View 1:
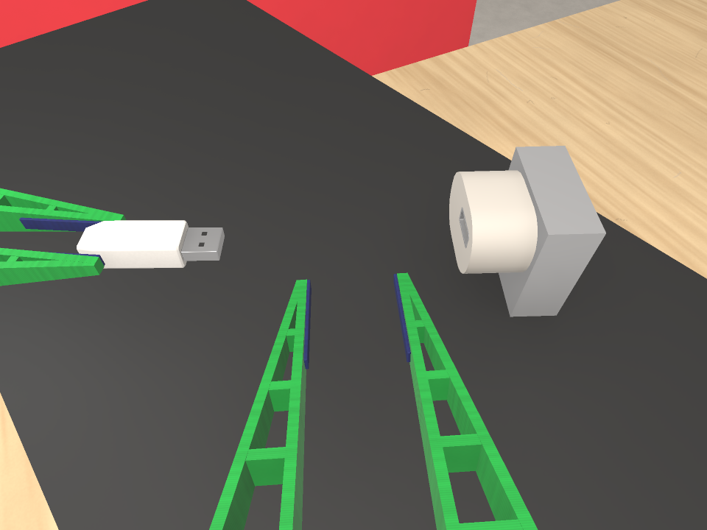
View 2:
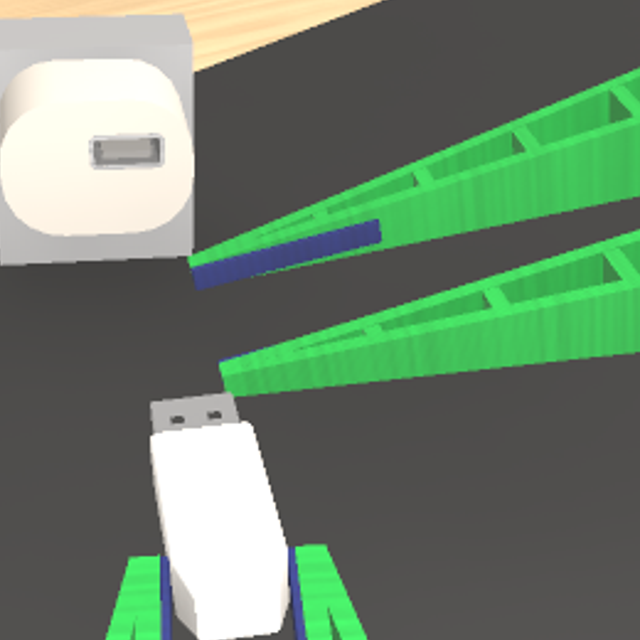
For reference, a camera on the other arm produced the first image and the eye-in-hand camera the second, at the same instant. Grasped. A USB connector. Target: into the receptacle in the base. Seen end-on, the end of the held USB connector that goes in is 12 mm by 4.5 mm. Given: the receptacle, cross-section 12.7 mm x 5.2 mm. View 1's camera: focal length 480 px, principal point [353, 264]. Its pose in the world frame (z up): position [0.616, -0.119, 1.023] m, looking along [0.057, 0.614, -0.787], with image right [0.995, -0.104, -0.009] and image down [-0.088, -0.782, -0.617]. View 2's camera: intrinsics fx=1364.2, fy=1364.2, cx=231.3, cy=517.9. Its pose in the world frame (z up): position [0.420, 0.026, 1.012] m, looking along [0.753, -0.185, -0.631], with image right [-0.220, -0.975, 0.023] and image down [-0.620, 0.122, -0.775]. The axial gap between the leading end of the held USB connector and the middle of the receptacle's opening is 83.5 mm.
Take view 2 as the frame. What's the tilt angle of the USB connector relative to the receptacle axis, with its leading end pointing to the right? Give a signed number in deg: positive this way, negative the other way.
0
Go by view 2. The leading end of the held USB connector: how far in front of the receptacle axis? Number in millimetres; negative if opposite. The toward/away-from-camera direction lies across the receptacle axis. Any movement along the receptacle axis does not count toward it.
-3
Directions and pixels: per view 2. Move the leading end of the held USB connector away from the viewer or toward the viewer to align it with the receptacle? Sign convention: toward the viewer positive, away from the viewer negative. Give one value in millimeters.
3
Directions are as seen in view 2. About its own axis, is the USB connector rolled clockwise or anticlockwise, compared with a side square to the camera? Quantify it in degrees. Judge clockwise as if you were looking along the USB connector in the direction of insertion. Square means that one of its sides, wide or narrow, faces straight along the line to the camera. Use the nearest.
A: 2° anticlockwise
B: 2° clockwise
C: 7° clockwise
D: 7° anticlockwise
C
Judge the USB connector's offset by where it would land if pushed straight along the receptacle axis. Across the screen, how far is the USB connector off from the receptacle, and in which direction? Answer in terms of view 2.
2 mm to the right
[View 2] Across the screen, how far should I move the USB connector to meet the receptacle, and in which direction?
2 mm to the left
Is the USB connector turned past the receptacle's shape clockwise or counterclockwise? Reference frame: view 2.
counterclockwise
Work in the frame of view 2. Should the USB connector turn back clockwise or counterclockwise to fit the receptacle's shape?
clockwise
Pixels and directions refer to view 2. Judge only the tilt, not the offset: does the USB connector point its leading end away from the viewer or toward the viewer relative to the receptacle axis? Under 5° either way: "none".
none
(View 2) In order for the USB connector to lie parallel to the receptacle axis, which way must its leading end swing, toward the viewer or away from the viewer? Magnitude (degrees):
2° toward
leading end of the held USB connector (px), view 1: [221, 243]
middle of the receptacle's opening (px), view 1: [464, 227]
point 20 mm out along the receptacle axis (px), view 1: [405, 228]
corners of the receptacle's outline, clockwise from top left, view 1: [462, 208], [468, 236], [465, 246], [459, 219]
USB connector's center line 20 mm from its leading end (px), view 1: [162, 244]
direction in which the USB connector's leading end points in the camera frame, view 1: [1.00, -0.01, 0.03]
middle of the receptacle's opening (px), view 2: [127, 151]
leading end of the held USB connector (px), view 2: [192, 409]
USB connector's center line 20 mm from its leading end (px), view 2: [210, 489]
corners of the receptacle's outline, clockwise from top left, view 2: [93, 140], [160, 137], [160, 163], [94, 165]
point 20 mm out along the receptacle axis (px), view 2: [136, 198]
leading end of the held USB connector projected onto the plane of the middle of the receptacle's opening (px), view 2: [139, 163]
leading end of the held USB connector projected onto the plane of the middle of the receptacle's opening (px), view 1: [463, 237]
